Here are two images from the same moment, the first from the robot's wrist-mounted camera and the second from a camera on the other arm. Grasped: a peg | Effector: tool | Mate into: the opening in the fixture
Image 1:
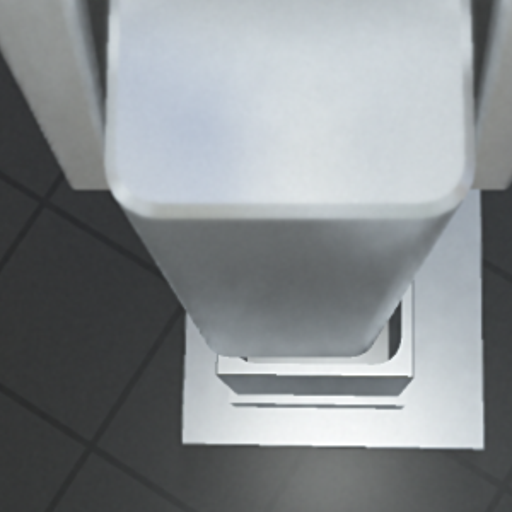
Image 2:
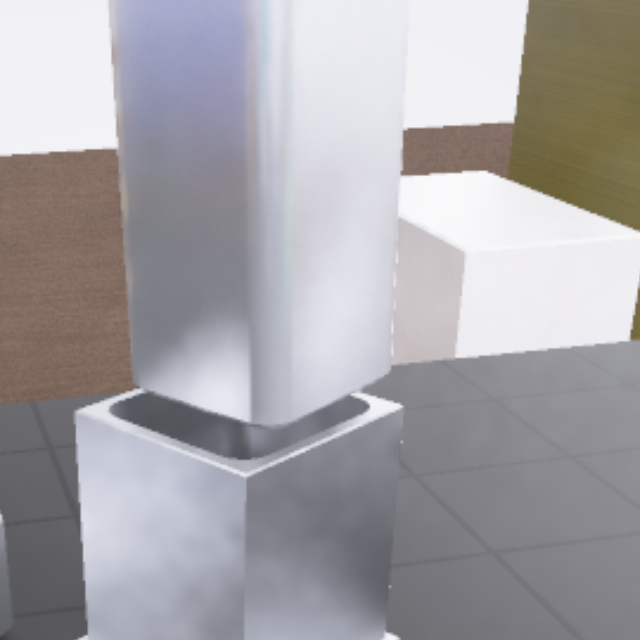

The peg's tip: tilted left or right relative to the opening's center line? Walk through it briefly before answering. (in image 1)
Tip at (290, 273)
50 mm back along its center line: (290, 208)
If it were straight, that would be at (277, 207)
The difference has a component of 12.5 px right
At about 6.41 px/mm, that's 12.5 / 6.41 = 2.0 mm
Its back end leans asin(2.0 / 50) = 2° that way, so its tip points left
So: left
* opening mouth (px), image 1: (315, 279)
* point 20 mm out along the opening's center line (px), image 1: (314, 258)
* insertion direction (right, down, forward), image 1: [0.04, 0.16, 0.99]
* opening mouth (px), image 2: (238, 407)
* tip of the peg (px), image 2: (261, 380)
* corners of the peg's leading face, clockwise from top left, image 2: (130, 386), (252, 335), (393, 373), (271, 433)
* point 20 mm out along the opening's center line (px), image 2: (239, 294)
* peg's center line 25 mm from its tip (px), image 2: (260, 237)
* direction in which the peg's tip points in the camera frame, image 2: [0.06, 0.86, 0.51]
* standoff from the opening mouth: 3.7 mm
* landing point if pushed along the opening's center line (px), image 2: (260, 400)
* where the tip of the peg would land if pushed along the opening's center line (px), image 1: (290, 276)
